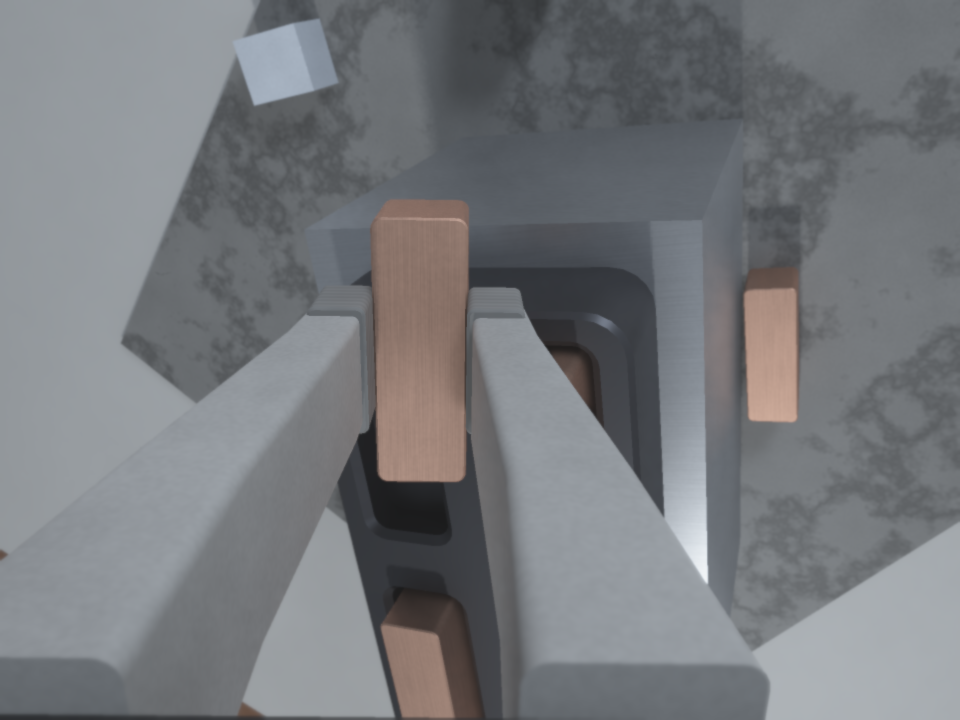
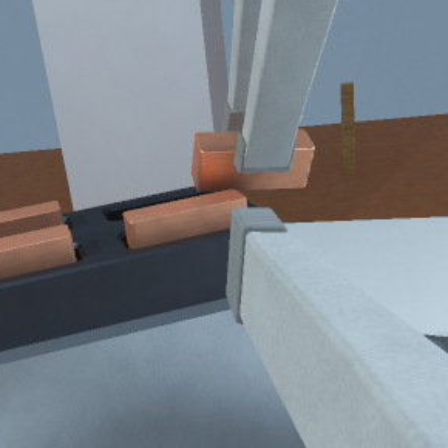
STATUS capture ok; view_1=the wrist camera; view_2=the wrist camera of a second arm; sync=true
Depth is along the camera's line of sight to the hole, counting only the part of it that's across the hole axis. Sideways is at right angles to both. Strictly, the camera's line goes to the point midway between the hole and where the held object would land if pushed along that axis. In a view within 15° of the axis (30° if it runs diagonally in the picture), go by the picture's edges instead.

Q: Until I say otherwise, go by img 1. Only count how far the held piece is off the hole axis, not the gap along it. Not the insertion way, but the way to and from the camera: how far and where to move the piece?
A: 40.5 mm farther from the camera
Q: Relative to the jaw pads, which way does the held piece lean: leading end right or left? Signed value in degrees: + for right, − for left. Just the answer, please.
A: 0
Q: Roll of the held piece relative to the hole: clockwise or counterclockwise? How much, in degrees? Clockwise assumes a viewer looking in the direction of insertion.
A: Clockwise, 7 degrees
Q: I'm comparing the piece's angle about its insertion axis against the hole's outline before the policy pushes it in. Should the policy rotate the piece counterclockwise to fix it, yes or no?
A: Yes.
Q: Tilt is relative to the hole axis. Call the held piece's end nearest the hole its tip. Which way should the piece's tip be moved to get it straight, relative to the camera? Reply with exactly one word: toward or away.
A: toward
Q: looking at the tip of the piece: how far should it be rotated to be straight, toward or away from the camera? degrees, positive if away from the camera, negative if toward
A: -19°
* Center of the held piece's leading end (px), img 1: x=427, y=323
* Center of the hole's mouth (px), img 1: x=390, y=445
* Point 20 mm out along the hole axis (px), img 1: x=351, y=492
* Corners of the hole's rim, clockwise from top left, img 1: x=329, y=341, x=410, y=344, x=447, y=541, x=373, y=532
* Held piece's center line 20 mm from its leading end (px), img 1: x=420, y=356
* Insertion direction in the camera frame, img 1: [0.35, -0.44, 0.83]
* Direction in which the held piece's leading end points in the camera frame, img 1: [0.00, -0.34, 0.94]
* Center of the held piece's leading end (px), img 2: x=247, y=179
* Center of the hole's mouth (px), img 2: x=163, y=203
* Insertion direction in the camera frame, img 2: [0.15, 0.92, 0.37]
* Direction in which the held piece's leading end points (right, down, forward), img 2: [-0.03, 0.75, 0.66]
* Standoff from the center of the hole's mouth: 8.8 mm
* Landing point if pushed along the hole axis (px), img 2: x=249, y=197
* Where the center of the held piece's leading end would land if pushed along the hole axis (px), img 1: x=443, y=307
